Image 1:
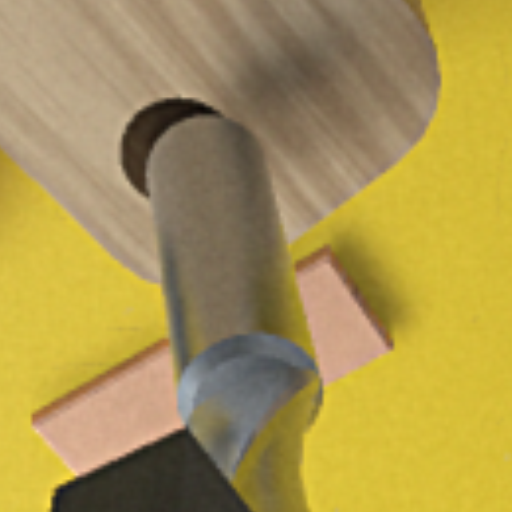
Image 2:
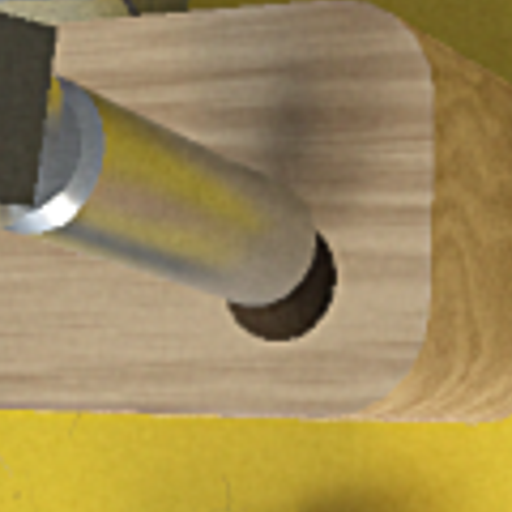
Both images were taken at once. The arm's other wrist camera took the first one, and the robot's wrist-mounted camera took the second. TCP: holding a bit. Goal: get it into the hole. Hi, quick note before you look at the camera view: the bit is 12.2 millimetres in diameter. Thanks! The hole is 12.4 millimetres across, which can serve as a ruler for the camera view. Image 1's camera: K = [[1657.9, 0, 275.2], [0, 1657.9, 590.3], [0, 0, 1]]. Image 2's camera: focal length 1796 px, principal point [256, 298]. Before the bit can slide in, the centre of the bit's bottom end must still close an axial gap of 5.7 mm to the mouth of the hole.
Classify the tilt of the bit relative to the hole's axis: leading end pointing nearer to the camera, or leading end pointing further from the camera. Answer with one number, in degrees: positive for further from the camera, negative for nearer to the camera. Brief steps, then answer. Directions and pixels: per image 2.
If it were straight, the bit would be seen about 27° from end-on
It's seen about 26° from end-on
Its rear end leans 27 - 26 = 1° nearer to the camera, so its leading end points further from the camera
Final answer: 1
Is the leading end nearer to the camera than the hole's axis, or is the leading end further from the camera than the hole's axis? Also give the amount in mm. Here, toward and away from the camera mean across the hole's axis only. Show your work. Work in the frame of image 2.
Image 2: leading end at [261, 244], hole at [278, 279]
Image 1: leading end at [205, 167], hole at [179, 153]
Let g be the gap along the axis, d the offset away from image 2's camera, and s the offset downward in image 2
s ≈ -3.0 mm
In image 2 it looks 2.3 mm out along the axis: 0.44 g + 0.9 d + 0.02 s = 2.3
In image 1 it looks 1.4 mm out along the axis: 0.45 g - 0.79 d + 0.42 s = 1.4
Solving: g = 5.7 mm, d = -0.1 mm
Final answer: Nearer, 0.1 mm
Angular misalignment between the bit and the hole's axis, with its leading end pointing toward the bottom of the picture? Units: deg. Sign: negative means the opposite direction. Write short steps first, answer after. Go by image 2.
Leading end at [261, 244]
30 mm back along its center line: [109, 183]
If it were straight, that would be at [99, 205]
The difference has a component of 23.6 px toward the top of the picture
At about 12.41 px/mm, that's 23.6 / 12.41 = 1.9 mm
Its rear end leans asin(1.9 / 30) = 4° that way, so its leading end points toward the bottom of the picture
Final answer: 4
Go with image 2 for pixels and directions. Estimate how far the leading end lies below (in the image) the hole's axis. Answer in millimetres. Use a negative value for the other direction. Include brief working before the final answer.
Leading end at [261, 244], hole at [278, 279]
Gap along the axis ≈ 5.7 mm
Pushed straight in, it lands at [286, 250]
Its miss has a component of 30.2 px toward the top of the picture
Scale that way ≈ 10.16 px/mm
Offset = 30.2 / 10.16 = 3.0 mm
Final answer: -3.0
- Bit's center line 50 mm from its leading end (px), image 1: [261, 454]
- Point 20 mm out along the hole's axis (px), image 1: [181, 250]
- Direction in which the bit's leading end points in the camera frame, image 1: [-0.12, -0.64, 0.76]
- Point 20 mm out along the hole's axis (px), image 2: [182, 259]
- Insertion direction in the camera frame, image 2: [0.44, 0.08, 0.90]
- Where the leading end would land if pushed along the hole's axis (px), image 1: [204, 142]
